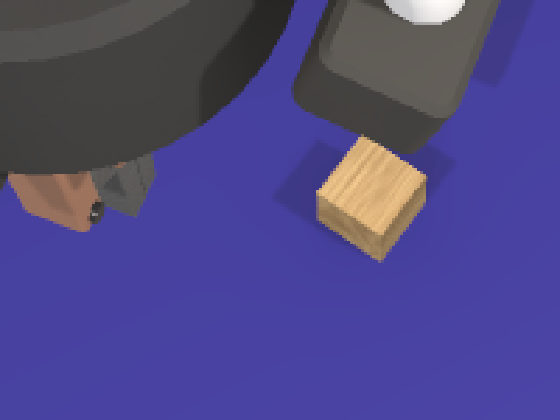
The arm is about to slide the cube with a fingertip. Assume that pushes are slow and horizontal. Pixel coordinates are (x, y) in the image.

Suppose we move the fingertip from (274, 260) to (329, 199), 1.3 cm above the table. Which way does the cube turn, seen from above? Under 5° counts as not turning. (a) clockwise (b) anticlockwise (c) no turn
a
